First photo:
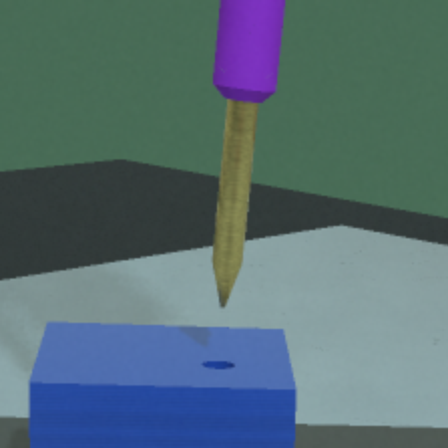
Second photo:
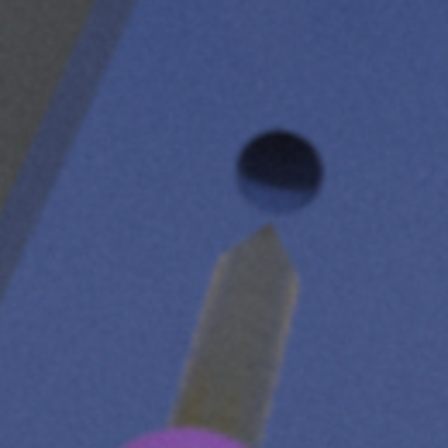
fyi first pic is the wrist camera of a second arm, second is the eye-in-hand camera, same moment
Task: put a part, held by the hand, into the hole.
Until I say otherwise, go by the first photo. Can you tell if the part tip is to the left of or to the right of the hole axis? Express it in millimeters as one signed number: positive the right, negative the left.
0.5
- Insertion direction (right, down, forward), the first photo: [-0.06, 0.94, 0.35]
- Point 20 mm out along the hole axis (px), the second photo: (273,306)
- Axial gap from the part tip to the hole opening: 9.8 mm
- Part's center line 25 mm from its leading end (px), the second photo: (218,420)
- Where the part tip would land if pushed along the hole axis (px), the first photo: (221,365)
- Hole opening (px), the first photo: (218,364)
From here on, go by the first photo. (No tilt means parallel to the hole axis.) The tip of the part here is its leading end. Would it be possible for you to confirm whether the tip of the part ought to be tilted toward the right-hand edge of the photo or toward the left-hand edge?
It ought to be tilted toward the right-hand edge.
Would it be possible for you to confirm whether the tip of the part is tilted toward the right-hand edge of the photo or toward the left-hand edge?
It is tilted toward the left-hand edge.
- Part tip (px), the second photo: (269,230)
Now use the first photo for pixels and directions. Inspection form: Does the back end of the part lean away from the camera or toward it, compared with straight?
The back end leans 2.7° away from the camera.
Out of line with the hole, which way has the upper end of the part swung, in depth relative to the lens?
Away from the lens
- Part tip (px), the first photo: (222,307)
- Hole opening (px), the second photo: (279,172)
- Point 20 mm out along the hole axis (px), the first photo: (220,246)
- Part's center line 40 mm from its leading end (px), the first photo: (246,62)
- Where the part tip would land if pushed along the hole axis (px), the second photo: (272,167)
